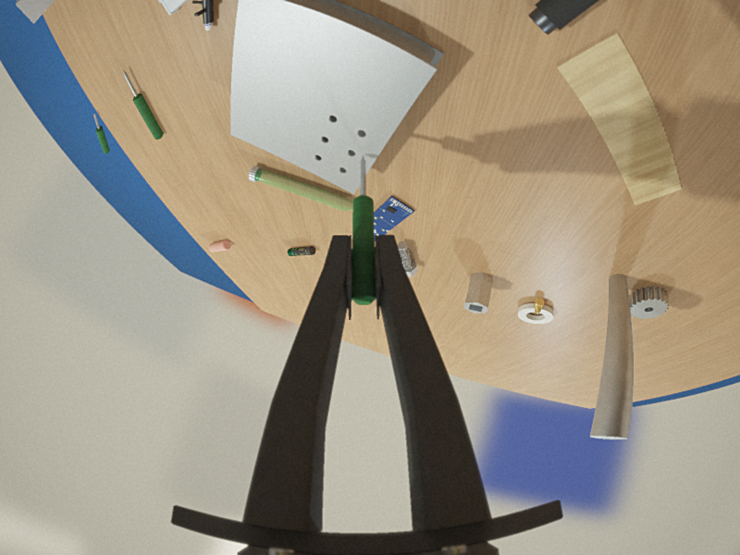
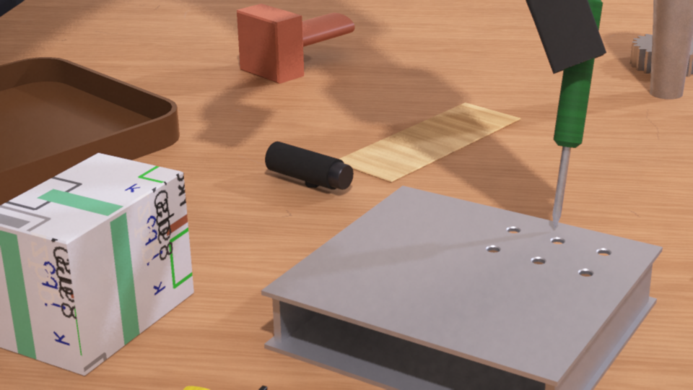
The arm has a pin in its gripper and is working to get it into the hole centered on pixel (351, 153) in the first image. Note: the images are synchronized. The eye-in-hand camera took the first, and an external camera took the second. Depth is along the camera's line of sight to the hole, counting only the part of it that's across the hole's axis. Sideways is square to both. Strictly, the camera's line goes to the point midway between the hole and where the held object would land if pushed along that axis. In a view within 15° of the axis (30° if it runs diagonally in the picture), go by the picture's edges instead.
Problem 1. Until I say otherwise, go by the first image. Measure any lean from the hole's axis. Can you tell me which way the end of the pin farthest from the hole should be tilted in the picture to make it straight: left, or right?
Left

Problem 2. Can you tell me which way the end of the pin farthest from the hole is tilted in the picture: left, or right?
Right

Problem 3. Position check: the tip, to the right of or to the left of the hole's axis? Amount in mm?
Right, 6.6 mm

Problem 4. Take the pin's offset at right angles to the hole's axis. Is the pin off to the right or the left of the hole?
It's off to the right.

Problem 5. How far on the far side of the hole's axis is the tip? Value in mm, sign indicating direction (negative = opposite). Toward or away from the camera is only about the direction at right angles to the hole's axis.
-4.2

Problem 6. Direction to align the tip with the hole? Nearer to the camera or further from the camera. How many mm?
Further, 4.2 mm
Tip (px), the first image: (363, 155)
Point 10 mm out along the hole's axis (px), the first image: (344, 164)
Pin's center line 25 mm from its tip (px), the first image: (363, 189)
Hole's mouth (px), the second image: (557, 240)
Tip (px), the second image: (554, 228)
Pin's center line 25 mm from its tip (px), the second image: (564, 162)
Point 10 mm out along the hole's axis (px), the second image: (559, 216)
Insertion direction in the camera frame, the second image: [0.02, 0.91, 0.42]
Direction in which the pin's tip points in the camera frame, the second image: [-0.13, 0.99, 0.11]
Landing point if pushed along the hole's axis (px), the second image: (554, 231)
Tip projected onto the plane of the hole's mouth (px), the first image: (363, 154)
